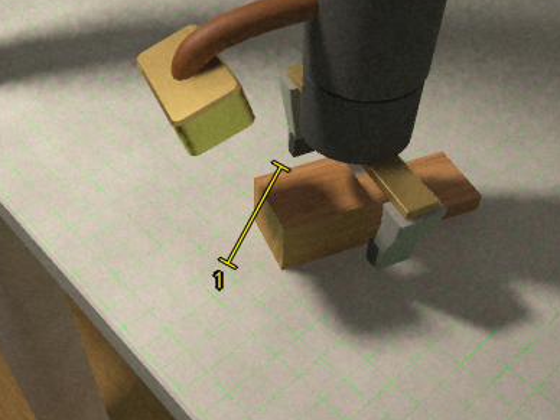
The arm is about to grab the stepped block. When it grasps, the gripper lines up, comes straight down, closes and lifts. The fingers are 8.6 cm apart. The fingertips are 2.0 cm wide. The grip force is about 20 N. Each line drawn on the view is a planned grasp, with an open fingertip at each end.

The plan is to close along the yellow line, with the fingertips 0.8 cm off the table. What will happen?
It slips out as the fingers close.
